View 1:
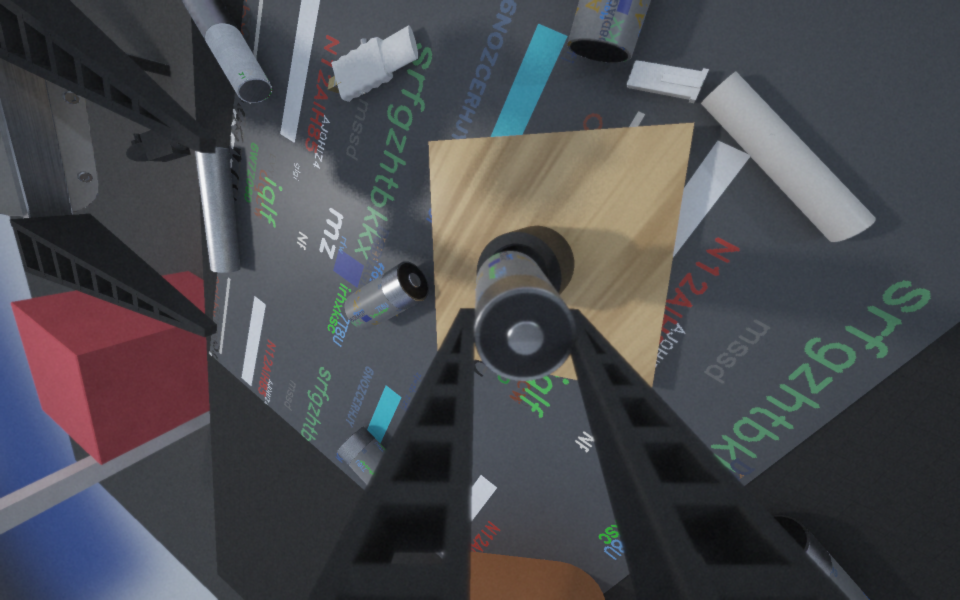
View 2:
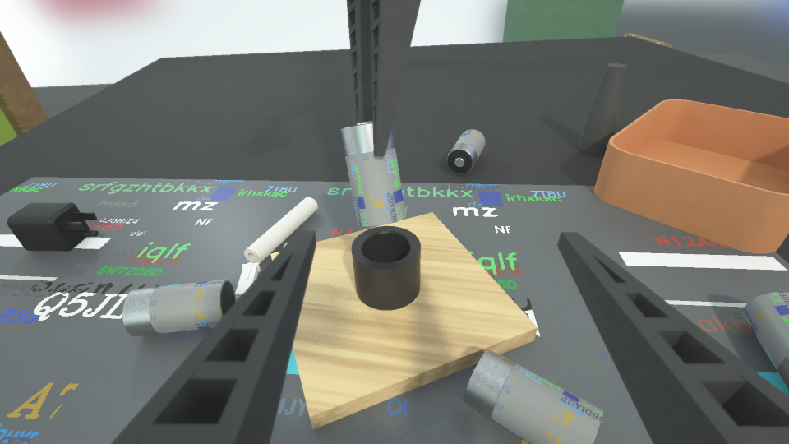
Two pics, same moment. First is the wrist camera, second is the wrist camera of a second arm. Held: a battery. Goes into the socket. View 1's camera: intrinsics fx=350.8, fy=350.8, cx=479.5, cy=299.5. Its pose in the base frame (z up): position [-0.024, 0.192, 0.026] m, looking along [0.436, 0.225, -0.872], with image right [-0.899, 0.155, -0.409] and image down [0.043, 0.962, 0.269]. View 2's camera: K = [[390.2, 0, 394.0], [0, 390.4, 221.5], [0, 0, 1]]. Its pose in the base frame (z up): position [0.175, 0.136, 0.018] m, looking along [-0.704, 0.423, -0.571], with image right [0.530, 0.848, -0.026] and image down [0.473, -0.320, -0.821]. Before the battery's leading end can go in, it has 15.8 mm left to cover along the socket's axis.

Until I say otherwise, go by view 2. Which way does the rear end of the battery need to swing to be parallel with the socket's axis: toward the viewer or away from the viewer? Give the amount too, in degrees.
toward, 23°
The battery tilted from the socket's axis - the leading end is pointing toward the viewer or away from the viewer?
toward
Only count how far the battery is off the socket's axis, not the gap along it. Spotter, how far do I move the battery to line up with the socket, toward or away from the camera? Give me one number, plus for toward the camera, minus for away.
+1.8 mm
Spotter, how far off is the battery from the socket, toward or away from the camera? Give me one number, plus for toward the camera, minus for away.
-1.8 mm
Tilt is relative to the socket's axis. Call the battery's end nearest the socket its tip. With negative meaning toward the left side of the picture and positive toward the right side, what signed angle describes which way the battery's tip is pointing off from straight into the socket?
+7°
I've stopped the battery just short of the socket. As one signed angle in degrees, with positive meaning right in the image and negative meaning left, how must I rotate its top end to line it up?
7°
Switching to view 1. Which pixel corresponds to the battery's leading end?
(509, 284)
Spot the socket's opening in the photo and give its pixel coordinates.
(516, 276)
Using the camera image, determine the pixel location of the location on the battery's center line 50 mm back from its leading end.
(525, 337)
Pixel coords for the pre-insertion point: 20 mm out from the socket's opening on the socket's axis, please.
(500, 287)
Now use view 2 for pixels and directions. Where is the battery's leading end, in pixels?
(382, 220)
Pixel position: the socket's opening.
(386, 245)
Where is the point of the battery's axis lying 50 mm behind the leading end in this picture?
(365, 125)
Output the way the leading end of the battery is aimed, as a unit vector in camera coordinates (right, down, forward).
[0.16, 0.97, 0.20]
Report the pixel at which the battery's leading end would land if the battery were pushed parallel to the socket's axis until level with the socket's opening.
(383, 244)
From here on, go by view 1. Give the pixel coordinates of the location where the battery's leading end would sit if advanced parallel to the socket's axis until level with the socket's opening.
(521, 275)
